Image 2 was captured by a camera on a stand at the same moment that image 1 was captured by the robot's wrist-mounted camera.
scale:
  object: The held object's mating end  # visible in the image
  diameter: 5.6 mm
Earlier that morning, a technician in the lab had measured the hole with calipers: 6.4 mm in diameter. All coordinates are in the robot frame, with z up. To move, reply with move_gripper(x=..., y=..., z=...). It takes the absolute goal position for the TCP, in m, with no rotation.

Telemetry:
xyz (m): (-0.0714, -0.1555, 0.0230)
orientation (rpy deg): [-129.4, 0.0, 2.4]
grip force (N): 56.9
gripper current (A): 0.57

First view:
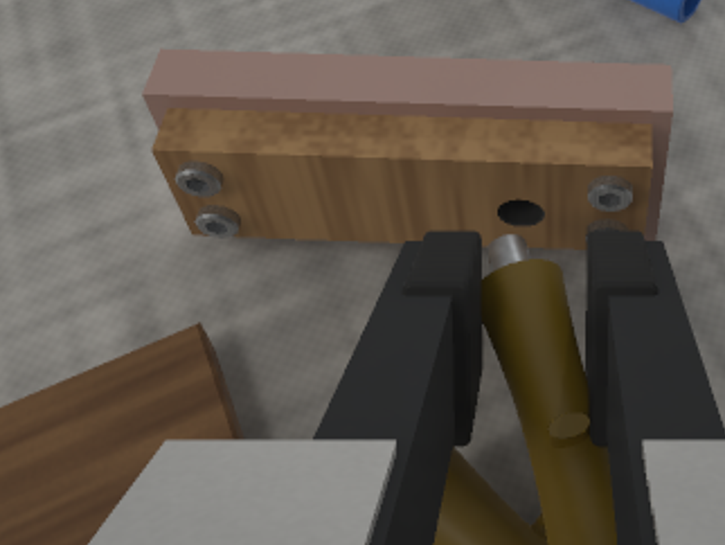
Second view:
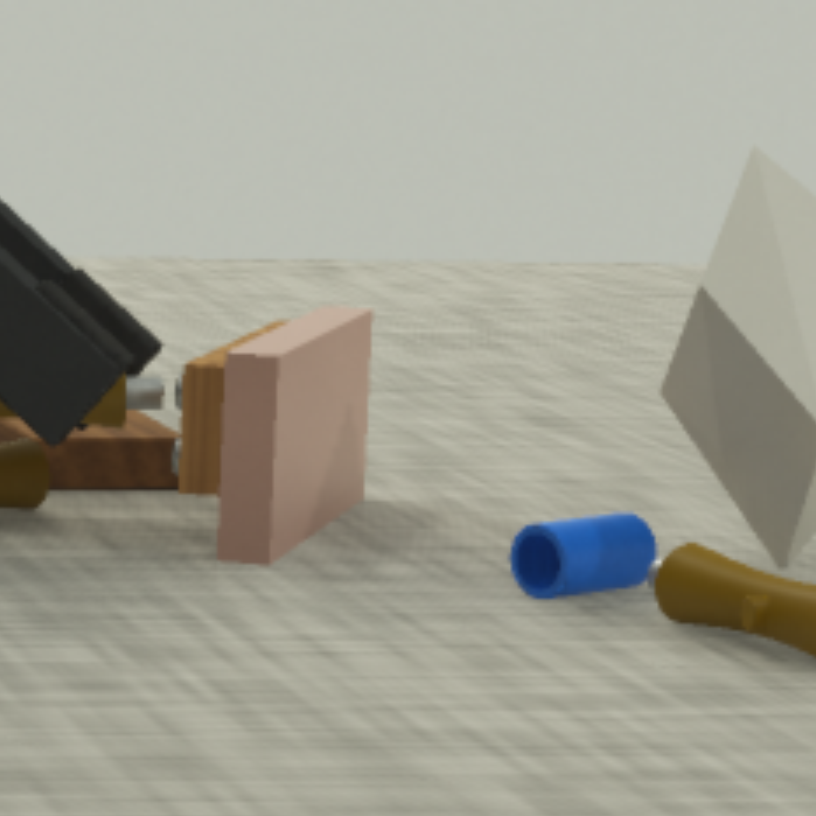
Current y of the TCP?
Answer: -0.1555 m
